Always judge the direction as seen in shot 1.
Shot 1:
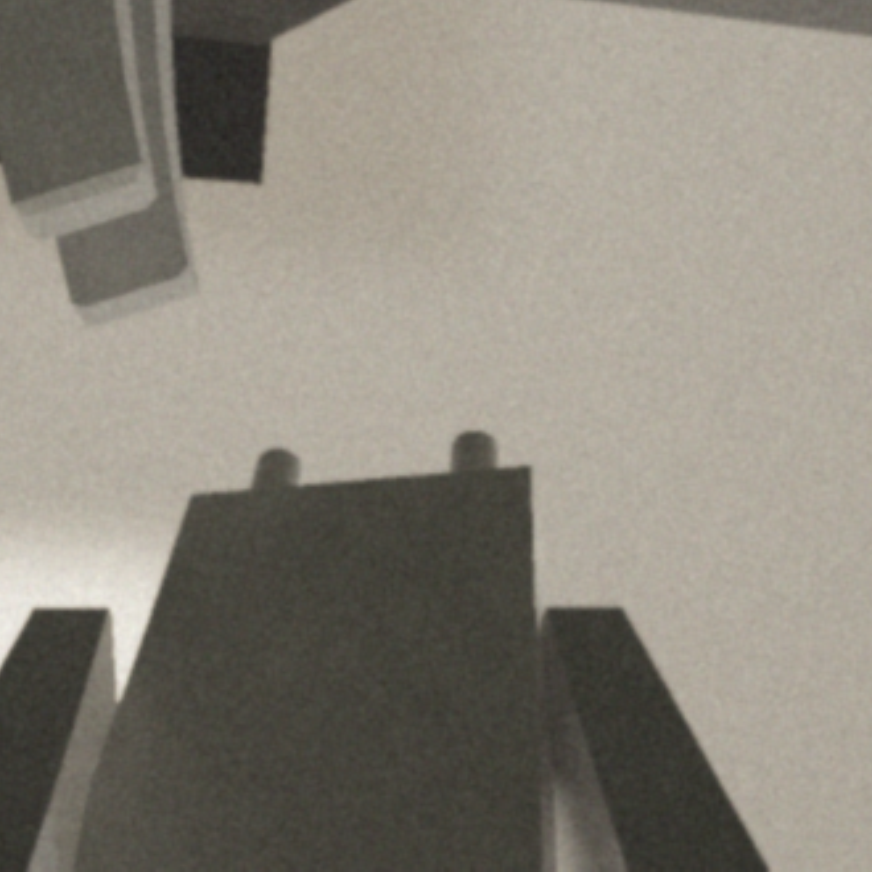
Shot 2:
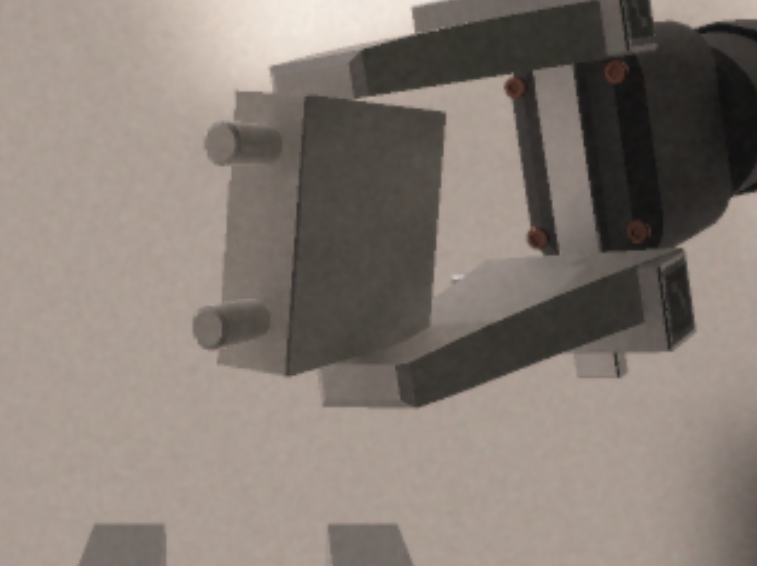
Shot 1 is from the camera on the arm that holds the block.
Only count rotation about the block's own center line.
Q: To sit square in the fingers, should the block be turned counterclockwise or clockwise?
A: Clockwise
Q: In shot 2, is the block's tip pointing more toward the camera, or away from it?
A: Toward
